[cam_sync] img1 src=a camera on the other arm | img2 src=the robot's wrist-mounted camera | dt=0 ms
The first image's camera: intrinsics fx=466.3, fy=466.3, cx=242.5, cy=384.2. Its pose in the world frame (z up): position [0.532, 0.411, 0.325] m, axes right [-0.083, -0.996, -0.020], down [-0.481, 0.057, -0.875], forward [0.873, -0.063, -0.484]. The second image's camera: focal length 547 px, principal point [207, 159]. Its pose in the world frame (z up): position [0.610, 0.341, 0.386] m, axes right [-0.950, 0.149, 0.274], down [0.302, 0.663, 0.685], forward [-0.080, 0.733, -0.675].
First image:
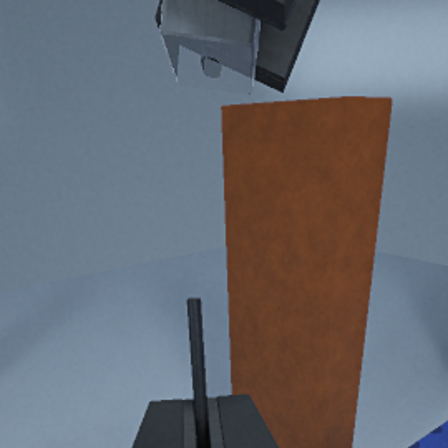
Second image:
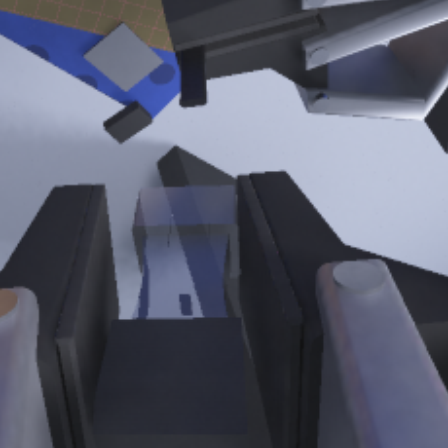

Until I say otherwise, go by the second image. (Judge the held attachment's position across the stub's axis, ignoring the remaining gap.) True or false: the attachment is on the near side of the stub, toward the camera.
True

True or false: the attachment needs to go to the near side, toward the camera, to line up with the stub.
False

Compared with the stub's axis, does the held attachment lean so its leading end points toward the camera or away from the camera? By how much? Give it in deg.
Away, 9°

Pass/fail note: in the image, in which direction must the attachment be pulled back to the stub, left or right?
Right

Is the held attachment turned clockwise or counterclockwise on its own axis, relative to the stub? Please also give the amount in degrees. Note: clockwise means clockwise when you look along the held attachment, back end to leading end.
Clockwise, 4°

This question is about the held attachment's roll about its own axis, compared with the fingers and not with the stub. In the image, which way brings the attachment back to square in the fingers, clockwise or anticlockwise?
clockwise

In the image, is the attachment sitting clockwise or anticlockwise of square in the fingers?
anticlockwise

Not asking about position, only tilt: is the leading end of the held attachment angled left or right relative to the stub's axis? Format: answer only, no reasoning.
Right

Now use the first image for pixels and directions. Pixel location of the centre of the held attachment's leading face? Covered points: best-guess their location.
[211, 67]

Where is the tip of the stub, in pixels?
[194, 298]

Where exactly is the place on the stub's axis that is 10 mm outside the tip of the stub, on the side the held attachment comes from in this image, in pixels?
[189, 229]

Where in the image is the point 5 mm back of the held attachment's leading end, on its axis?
[215, 26]

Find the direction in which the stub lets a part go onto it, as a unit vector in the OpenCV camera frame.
[0.04, 0.97, 0.25]

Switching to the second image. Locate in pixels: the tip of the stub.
[193, 103]

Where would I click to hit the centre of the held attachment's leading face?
[190, 212]

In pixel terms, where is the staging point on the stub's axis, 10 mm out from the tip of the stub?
[193, 138]

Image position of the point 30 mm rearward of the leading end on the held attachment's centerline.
[177, 393]

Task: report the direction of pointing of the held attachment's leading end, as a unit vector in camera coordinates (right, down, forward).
[0.03, -0.62, 0.79]

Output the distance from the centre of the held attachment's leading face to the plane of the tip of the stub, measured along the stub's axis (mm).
30.6 mm

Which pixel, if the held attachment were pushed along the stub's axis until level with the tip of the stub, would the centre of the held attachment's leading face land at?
[190, 86]

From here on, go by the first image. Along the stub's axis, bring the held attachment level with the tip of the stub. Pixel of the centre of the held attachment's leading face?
[222, 297]

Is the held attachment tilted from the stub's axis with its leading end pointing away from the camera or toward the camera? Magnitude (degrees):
Toward, 1°
